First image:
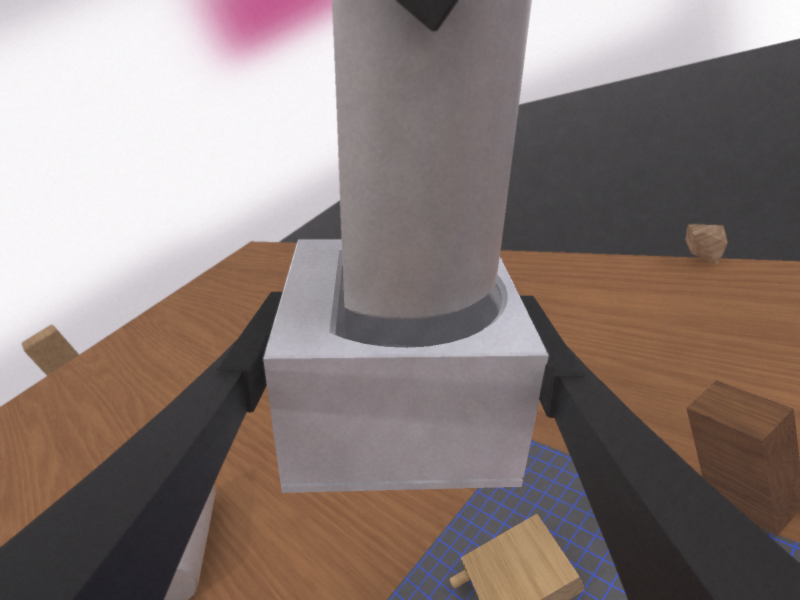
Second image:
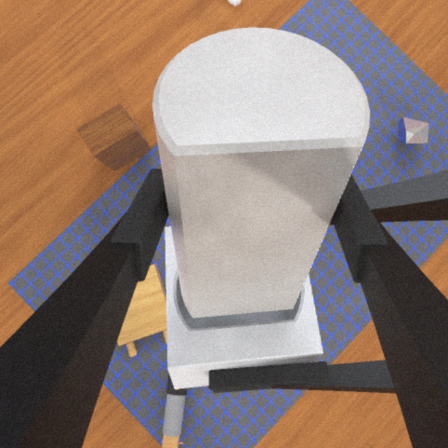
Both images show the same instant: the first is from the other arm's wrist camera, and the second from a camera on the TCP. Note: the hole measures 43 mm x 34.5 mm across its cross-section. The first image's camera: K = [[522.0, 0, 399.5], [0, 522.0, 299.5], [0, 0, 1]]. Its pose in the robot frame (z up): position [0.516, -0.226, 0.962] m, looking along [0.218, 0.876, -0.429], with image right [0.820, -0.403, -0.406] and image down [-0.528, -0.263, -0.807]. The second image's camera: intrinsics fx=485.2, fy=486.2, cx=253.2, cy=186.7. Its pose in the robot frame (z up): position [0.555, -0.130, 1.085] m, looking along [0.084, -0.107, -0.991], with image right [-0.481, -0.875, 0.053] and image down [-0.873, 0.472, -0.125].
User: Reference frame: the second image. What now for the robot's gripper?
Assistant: It's lined up and straight, so guide it straight in.
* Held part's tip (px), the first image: [401, 272]
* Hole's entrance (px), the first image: [400, 285]
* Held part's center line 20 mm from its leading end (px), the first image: [403, 178]
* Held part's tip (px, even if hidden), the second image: [239, 281]
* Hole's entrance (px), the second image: [239, 285]
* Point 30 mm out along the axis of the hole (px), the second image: [244, 247]
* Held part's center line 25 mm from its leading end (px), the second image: [243, 249]
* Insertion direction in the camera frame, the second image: [-0.07, 0.54, 0.84]
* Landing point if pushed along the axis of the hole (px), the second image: [239, 285]
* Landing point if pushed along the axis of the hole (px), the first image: [401, 285]
